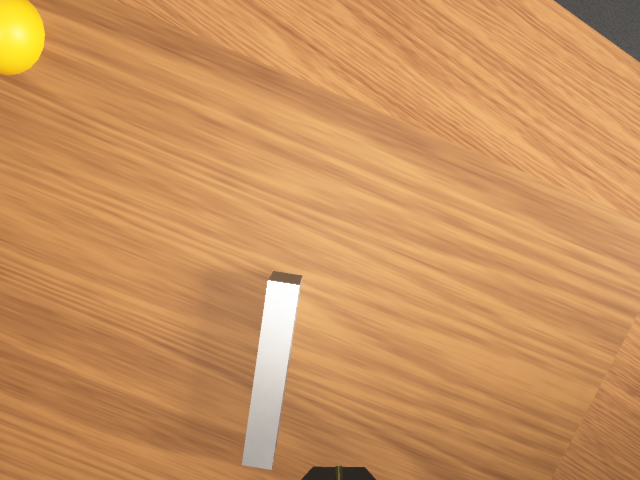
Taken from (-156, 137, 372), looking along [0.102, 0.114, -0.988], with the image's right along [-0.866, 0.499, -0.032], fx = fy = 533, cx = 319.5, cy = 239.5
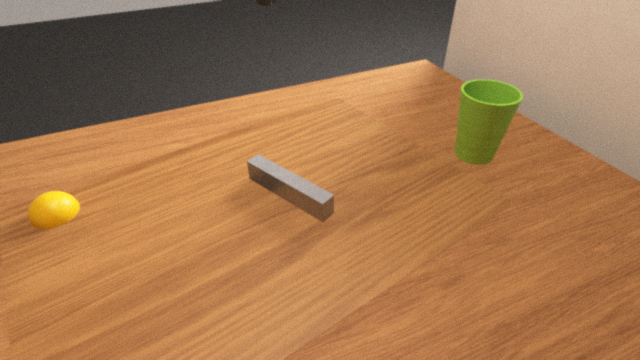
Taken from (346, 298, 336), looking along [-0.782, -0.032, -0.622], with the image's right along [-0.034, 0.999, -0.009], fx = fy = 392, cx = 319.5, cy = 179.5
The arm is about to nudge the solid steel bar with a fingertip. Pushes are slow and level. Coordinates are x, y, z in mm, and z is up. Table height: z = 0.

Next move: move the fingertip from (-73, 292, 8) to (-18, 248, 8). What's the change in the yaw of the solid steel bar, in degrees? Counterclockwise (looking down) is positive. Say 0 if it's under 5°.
-35
